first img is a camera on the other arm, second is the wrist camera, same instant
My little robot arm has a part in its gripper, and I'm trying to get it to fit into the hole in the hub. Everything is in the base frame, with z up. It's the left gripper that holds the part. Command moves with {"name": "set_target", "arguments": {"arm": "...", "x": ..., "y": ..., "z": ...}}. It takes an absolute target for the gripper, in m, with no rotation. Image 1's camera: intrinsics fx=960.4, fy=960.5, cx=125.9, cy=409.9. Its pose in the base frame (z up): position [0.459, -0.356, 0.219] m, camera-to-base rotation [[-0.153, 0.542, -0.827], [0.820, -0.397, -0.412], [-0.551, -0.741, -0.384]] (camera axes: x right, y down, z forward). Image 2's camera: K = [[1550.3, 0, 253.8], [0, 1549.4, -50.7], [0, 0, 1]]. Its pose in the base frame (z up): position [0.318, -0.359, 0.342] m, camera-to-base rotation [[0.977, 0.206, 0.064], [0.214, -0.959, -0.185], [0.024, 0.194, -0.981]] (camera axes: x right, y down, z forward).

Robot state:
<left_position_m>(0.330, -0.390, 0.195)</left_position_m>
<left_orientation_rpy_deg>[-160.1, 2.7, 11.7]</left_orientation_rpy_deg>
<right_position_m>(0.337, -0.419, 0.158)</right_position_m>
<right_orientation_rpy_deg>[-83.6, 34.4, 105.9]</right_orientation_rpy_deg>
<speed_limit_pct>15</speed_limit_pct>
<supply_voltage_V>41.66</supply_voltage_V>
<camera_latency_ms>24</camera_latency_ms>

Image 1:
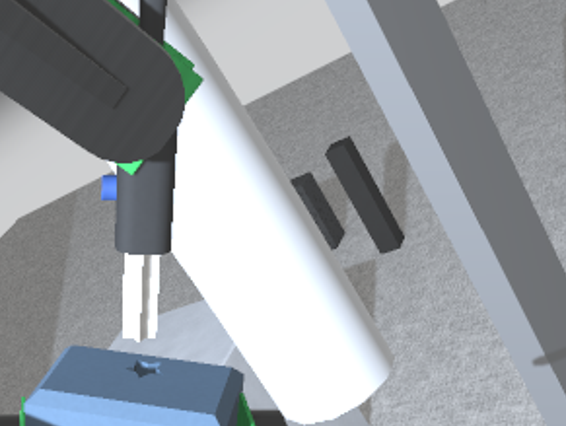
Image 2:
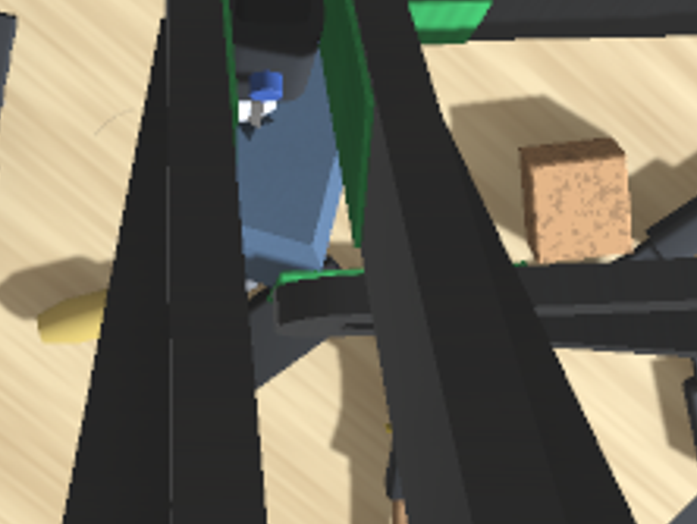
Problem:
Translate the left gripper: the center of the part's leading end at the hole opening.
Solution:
{"name": "set_target", "arguments": {"arm": "left", "x": 0.330, "y": -0.392, "z": 0.190}}
